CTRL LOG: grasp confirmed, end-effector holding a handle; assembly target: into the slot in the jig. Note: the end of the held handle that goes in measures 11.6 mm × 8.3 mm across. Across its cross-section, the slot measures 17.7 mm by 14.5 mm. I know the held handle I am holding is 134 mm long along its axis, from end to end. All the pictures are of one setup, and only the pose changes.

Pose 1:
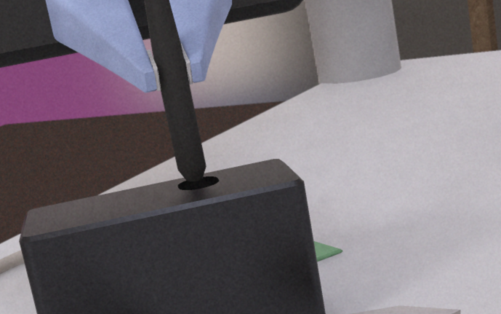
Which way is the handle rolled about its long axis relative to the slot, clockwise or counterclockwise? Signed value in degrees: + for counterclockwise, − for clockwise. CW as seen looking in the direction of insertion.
28

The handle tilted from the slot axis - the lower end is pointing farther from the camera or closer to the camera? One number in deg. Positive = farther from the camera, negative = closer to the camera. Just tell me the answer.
4

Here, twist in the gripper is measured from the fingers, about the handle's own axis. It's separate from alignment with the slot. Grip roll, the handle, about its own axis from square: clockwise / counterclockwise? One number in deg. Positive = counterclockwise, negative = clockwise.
26

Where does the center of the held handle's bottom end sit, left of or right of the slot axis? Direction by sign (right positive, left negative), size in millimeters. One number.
-1.1
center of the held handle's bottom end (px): [194, 178]

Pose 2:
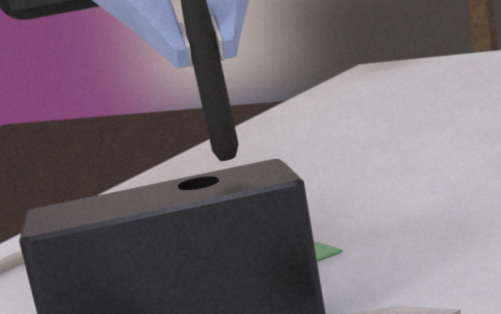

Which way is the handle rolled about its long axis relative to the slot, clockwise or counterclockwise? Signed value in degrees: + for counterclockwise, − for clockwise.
-29

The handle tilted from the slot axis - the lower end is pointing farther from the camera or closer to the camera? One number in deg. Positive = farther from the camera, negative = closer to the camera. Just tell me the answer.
-3

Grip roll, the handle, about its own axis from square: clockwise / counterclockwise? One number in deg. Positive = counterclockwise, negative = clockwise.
-29

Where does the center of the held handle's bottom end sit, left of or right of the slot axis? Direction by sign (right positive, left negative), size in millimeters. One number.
11.8
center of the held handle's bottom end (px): [227, 158]

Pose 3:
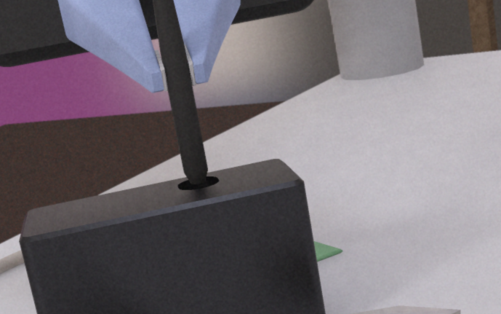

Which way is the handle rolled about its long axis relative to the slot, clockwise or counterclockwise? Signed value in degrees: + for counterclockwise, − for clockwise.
0

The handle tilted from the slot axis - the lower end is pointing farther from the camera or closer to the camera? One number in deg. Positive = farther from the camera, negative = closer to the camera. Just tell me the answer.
0

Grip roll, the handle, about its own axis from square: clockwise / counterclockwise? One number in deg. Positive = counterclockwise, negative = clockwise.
0

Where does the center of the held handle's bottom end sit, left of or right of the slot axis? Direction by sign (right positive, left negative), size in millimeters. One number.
0.0
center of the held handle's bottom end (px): [198, 181]

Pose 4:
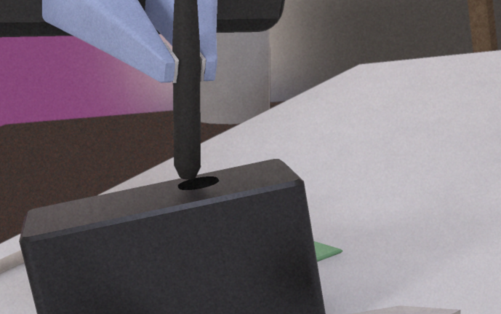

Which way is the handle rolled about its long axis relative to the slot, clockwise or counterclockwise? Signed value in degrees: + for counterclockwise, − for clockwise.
13

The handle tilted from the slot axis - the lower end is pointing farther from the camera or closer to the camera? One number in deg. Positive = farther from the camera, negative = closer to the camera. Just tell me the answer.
-1

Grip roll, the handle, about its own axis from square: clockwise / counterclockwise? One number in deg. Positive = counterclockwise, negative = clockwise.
0

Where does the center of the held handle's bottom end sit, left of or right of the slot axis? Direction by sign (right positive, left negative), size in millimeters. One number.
-3.3
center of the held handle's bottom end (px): [187, 177]

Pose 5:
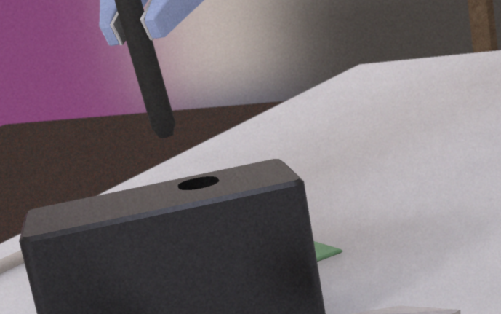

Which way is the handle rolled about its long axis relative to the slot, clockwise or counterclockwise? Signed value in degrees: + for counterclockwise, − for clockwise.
0

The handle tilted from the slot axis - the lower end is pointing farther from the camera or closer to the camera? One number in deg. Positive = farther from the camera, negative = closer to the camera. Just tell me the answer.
7

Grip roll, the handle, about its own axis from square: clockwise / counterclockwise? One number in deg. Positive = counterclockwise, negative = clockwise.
30

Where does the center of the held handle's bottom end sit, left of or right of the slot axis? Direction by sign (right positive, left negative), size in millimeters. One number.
-7.8
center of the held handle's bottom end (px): [166, 134]

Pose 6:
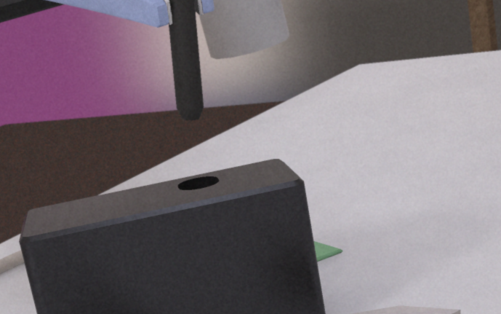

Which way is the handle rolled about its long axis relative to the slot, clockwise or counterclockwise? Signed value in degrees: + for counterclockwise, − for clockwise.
13

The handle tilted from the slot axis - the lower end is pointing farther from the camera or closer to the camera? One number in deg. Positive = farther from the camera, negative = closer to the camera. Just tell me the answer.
-2

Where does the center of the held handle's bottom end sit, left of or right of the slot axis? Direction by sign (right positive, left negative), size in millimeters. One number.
1.8
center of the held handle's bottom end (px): [191, 119]

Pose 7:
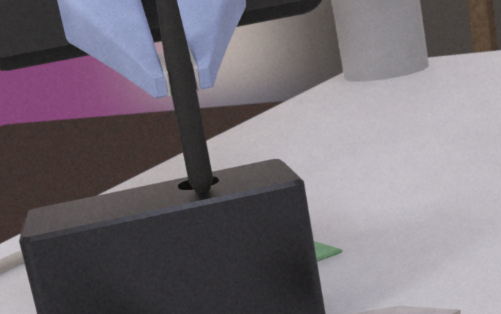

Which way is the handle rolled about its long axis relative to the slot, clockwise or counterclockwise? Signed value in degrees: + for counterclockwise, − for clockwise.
-3

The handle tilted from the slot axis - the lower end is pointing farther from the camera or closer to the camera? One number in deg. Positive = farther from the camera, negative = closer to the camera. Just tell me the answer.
0

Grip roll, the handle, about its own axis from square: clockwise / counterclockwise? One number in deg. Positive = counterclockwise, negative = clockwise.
-3

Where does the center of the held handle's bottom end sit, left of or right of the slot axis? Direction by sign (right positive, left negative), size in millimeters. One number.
1.1
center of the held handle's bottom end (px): [202, 190]

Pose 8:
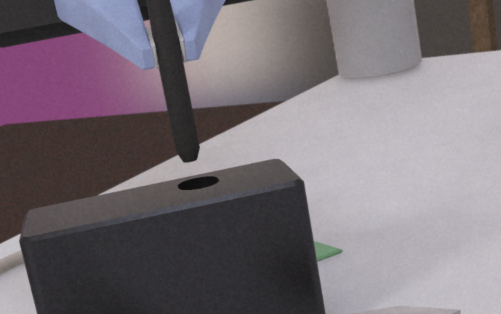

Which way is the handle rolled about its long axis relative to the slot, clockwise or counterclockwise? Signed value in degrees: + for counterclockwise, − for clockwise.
0

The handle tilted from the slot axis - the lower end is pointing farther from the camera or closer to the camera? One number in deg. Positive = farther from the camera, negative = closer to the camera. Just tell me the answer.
0

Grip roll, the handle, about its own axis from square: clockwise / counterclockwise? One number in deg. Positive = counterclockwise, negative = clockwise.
0

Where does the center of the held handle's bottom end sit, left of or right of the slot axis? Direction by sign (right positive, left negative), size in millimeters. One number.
-1.4
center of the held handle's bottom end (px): [189, 160]
